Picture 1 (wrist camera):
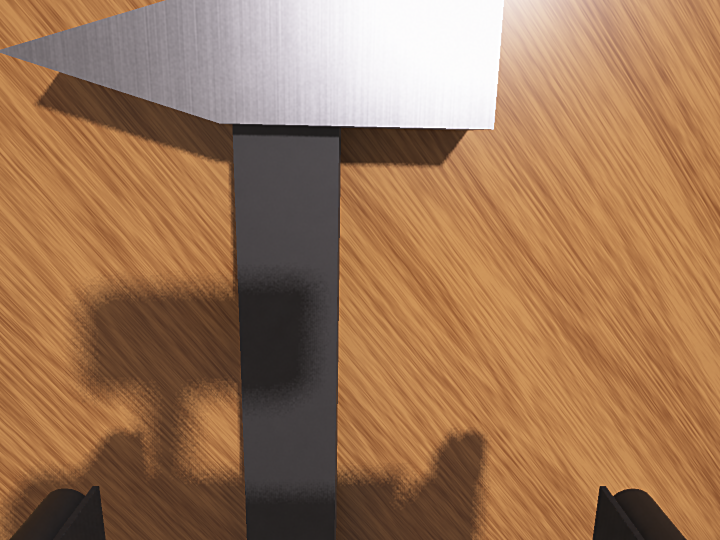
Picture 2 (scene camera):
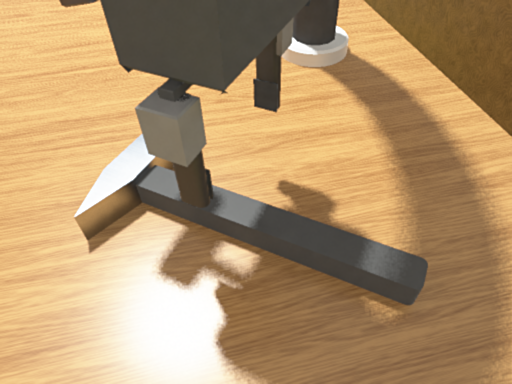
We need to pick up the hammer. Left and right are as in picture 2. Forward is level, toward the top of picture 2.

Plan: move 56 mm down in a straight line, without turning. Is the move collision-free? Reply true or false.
true
